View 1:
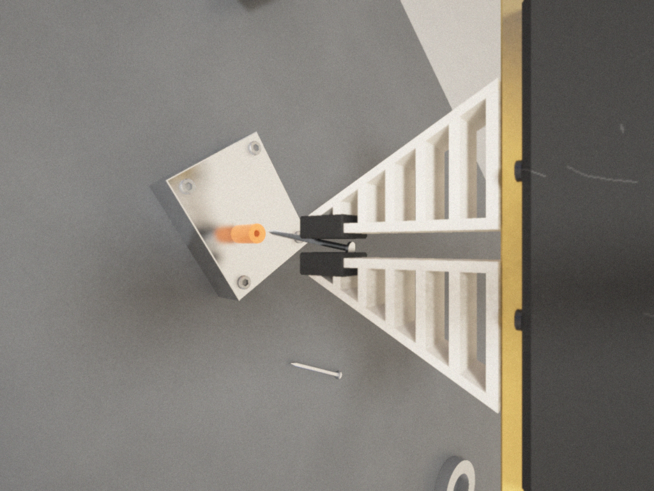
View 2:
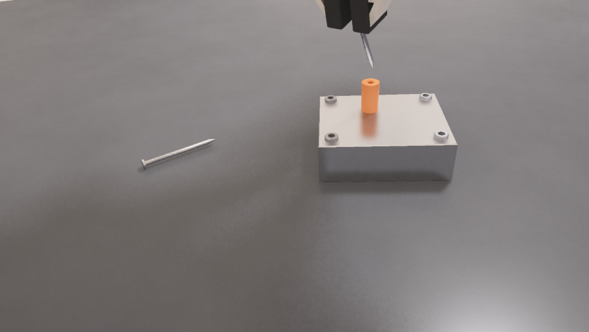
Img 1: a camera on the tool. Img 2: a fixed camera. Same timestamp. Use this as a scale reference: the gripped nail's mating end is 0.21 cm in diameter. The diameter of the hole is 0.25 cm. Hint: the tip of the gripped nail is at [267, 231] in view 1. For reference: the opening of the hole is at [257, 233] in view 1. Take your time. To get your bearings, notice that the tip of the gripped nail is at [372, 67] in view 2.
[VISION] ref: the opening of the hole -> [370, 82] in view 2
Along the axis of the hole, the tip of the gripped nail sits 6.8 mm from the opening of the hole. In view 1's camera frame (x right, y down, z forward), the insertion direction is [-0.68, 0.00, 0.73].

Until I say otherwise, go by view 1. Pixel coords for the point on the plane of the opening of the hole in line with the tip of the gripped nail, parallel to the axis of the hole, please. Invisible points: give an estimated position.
[257, 231]
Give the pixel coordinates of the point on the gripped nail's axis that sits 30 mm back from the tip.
[335, 245]
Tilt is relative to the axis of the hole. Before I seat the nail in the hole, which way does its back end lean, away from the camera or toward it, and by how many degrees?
Away from the camera, by 15 degrees.
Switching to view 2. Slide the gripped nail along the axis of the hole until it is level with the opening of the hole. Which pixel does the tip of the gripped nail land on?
[372, 82]
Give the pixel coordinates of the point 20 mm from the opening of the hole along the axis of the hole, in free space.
[372, 37]
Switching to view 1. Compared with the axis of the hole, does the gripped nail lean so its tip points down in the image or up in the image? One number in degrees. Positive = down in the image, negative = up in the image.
-11
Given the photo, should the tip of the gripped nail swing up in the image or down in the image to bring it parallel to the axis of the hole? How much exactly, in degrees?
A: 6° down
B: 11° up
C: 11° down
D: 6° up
C
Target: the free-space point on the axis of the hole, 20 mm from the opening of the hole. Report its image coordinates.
[288, 232]
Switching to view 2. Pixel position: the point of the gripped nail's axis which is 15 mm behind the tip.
[363, 36]
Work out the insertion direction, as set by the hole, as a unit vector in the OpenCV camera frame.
[0.06, 0.82, 0.57]
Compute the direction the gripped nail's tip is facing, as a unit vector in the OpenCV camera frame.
[0.35, 0.71, 0.61]
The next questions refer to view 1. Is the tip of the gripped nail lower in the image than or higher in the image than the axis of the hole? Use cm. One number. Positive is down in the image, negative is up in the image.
-0.08
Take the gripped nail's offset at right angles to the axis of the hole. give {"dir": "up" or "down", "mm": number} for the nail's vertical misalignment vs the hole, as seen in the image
{"dir": "up", "mm": 0.8}
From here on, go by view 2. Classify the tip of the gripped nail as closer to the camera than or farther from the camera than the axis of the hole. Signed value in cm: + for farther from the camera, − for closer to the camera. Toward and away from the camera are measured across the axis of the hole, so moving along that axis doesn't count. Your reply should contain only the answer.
-0.03
